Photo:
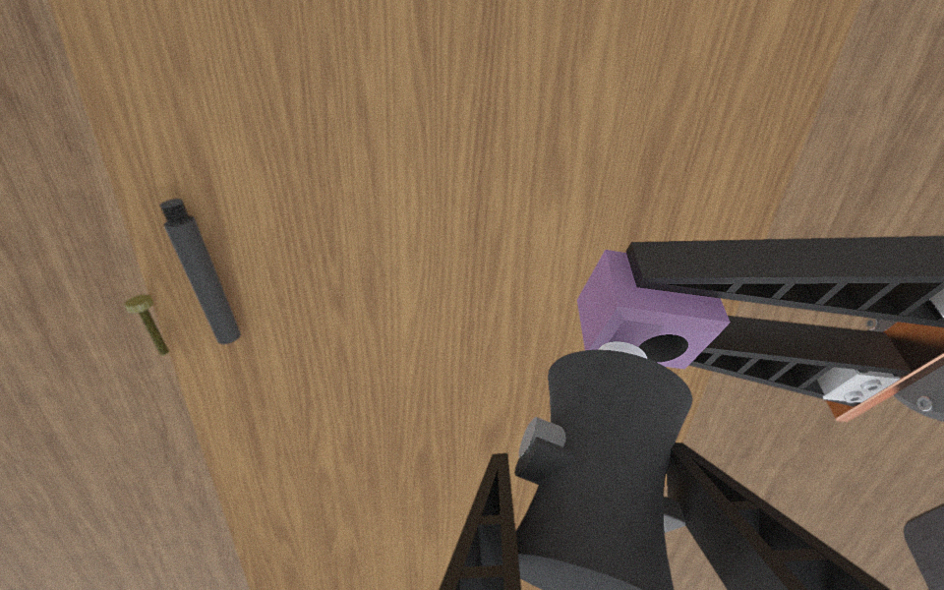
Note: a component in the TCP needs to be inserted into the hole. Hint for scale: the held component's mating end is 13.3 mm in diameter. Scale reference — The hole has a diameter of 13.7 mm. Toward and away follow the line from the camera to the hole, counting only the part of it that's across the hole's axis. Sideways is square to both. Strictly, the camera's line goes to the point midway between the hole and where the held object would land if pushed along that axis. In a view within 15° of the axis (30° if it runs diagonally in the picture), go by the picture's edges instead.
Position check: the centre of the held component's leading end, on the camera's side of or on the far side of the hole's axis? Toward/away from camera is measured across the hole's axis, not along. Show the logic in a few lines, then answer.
Tip at [622, 355], hole at [662, 349]
Gap along the axis ≈ 2.9 mm
Pushed straight in, it lands at [620, 346]
Its miss has a component of 10.2 px towards the camera
Scale that way ≈ 1.99 px/mm
Offset = 10.2 / 1.99 = 5.1 mm
Answer: Camera's side

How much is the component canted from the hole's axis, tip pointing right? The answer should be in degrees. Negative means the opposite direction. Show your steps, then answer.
Tip at [622, 355]
50 mm back along its center line: [591, 548]
If it were straight, that would be at [665, 559]
The difference has a component of 70.3 px left
At about 4.88 px/mm, that's 70.3 / 4.88 = 14.4 mm
Its tail end leans asin(14.4 / 50) = 17° that way, so its tip points right
Answer: 17

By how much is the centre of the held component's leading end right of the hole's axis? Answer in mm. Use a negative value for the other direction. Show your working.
Tip at [622, 355], hole at [662, 349]
Gap along the axis ≈ 2.9 mm
Pushed straight in, it lands at [620, 346]
Its miss has a component of 40.4 px left
Scale that way ≈ 3.79 px/mm
Offset = 40.4 / 3.79 = 10.7 mm
Answer: -10.7
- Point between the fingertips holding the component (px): [587, 475]
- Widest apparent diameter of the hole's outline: 52 px
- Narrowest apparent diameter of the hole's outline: 27 px
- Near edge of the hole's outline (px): [659, 335]
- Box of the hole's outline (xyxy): [636, 334, 688, 362]
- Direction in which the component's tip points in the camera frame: [0.31, -0.75, 0.59]
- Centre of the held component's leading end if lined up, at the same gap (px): [664, 358]
